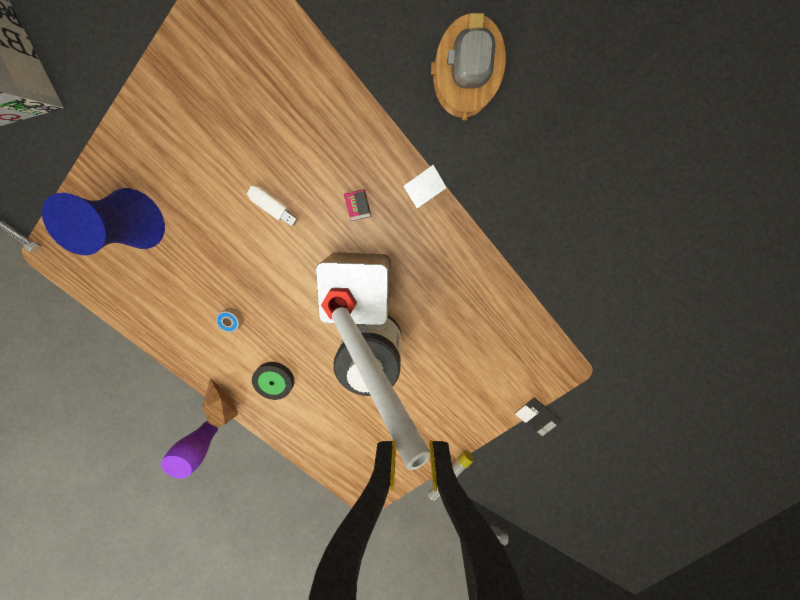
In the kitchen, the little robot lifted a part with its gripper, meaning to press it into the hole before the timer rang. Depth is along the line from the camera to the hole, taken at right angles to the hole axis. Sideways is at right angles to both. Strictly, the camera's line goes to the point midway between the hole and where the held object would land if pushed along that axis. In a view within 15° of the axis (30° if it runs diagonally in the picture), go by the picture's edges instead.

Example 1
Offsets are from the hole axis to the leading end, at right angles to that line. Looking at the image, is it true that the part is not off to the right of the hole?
No

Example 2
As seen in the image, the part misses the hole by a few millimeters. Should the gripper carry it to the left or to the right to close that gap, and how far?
To the left, 5 mm

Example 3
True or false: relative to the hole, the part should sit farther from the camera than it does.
False

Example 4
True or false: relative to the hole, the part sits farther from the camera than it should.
True

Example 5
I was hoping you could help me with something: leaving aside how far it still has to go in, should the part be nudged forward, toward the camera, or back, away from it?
forward

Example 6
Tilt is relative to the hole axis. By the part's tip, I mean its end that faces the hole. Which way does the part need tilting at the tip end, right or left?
Right

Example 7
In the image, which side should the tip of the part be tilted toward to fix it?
Right
